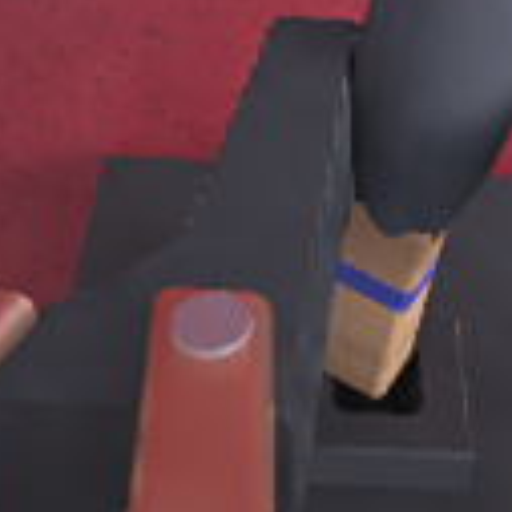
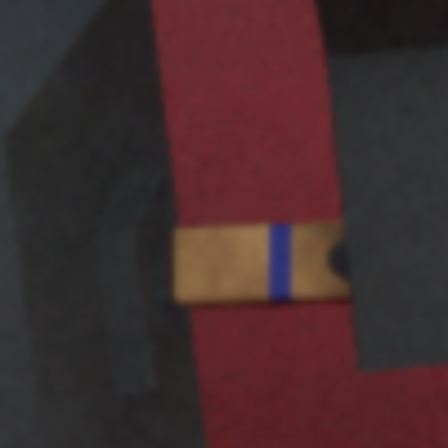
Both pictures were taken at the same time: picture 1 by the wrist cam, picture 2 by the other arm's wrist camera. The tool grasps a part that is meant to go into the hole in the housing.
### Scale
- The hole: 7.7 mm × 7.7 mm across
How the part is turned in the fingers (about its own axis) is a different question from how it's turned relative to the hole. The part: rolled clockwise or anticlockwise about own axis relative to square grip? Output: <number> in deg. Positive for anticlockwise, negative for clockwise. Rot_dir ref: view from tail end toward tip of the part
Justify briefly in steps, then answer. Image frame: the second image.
Across its tip, its midline runs from (185, 306) to (186, 231)
Square in the fingers, that would run from (189, 305) to (182, 232)
So it's rolled about 21° clockwise
So: -21
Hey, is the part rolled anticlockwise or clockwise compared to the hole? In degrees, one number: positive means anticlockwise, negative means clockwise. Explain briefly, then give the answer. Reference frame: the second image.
Across its tip, its midline runs from (185, 306) to (186, 231)
Matched to the hole, that would run from (190, 303) to (181, 233)
So it's rolled about 27° clockwise
So: -27
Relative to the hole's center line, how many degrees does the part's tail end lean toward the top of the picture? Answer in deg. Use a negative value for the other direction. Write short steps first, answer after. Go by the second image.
Tip at (186, 268)
10 mm back along its center line: (290, 264)
If it were straight, that would be at (293, 260)
The difference has a component of 3.7 px toward the bottom of the picture
At about 11.13 px/mm, that's 3.7 / 11.13 = 0.3 mm
Its tail end leans asin(0.3 / 10) = 2° that way, so its tip points toward the top of the picture
So: -2
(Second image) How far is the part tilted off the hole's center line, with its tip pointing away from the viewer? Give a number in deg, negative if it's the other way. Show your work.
If it were straight, the part would be seen about 78° from end-on
It's seen about 72° from end-on
Its tail end leans 78 - 72 = 6° toward the viewer, so its tip points away from the viewer
So: +6
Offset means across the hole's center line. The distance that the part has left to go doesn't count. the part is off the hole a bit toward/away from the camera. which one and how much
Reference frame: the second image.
away, 1.5 mm
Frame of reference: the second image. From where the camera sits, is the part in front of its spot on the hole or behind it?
behind
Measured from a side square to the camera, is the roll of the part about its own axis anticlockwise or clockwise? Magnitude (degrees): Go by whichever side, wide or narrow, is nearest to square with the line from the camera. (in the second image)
Hard to tell from this view: somewhere between 18 degrees clockwise and 10 degrees anticlockwise. A closer look or another angle would help.
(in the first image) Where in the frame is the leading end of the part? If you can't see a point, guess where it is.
(360, 357)
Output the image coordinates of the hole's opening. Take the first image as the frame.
(376, 377)
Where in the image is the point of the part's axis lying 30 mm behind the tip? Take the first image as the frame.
(444, 59)
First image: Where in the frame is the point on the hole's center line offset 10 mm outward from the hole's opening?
(388, 282)
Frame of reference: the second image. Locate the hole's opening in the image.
(159, 277)
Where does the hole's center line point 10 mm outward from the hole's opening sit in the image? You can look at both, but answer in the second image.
(267, 269)
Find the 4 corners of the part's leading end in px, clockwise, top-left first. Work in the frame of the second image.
(174, 227), (198, 234), (197, 309), (173, 303)
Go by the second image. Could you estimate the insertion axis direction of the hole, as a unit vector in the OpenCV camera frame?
[-0.99, 0.09, 0.08]
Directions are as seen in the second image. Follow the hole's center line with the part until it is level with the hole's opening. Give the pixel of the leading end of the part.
(162, 270)
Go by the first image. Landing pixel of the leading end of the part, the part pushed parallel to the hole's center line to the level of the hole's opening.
(357, 377)
